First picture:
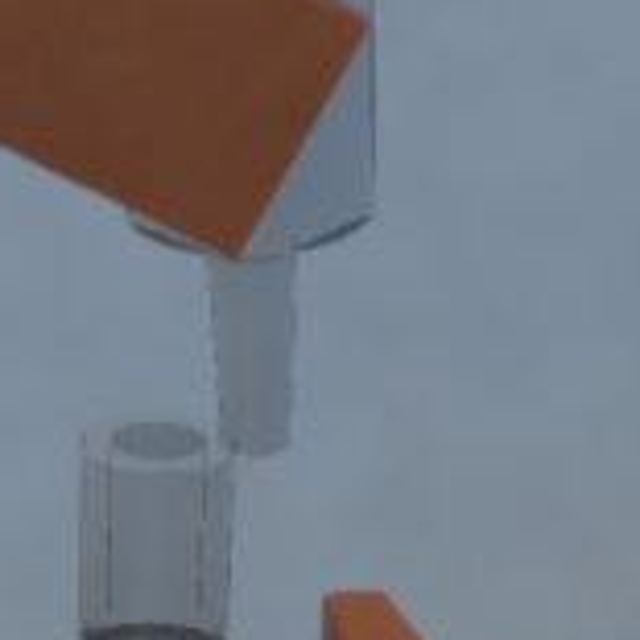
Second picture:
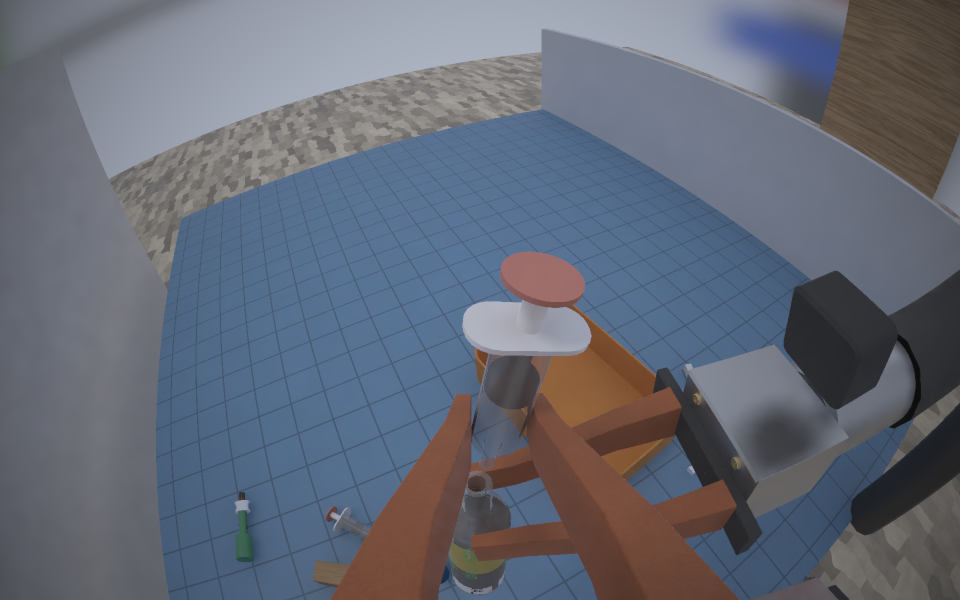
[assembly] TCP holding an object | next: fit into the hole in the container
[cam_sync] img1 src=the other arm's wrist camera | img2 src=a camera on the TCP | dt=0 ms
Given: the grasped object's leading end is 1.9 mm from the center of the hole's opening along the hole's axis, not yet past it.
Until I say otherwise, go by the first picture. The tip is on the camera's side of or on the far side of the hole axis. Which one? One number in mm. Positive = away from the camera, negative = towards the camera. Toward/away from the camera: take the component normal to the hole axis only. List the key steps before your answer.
The first picture: tip at [256, 438], hole at [158, 440]
The second picture: tip at [486, 464], hole at [476, 483]
Let g be the gap along the axis, d the offset away from the first picture's camera, and s the offset to the right in the first picture
s ≈ 6.7 mm
In the first picture it looks 0.3 mm out along the axis: 0.92 g + 0.4 d - 0.01 s = 0.3
In the second picture it looks 3.3 mm across the axis (right is positive): -1.0 d - 0.03 s = 3.3
Solving: g = 1.9 mm, d = -3.5 mm
So: -3.5

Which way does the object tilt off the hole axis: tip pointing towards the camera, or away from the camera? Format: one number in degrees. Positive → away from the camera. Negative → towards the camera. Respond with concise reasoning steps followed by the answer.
Tip at [256, 438]
10 mm back along its center line: [253, 306]
If it were straight, that would be at [263, 297]
The difference has a component of 7.3 px towards the camera
At about 5.02 px/mm, that's 7.3 / 5.02 = 1.5 mm
Its back end leans asin(1.5 / 10) = 9° that way, so its tip points away from the camera
So: +9
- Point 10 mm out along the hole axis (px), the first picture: [162, 304]
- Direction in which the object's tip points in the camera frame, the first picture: [0.07, 0.90, 0.44]
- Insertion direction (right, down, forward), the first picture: [-0.01, 0.95, 0.31]
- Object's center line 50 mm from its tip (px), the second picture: [515, 368]
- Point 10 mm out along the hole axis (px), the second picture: [476, 467]
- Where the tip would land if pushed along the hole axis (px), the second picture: [485, 467]
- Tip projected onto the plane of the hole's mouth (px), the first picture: [255, 464]

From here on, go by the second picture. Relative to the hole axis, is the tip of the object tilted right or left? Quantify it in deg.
Left, 9°
